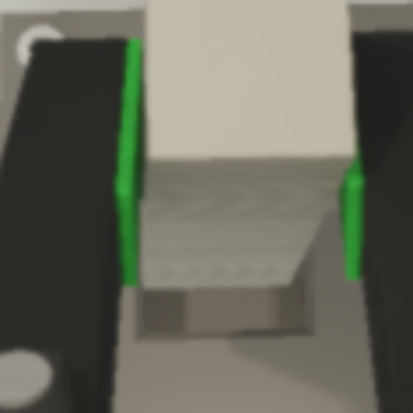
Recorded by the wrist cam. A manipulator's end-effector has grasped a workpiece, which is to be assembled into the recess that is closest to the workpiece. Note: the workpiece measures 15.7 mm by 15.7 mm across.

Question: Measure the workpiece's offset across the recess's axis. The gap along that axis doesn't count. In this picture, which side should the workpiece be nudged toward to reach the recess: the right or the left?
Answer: It should be nudged toward the right.

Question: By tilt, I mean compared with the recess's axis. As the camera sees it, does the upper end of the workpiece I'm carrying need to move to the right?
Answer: No

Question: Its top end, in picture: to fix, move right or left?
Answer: left

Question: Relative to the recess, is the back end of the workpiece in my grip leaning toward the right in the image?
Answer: Yes
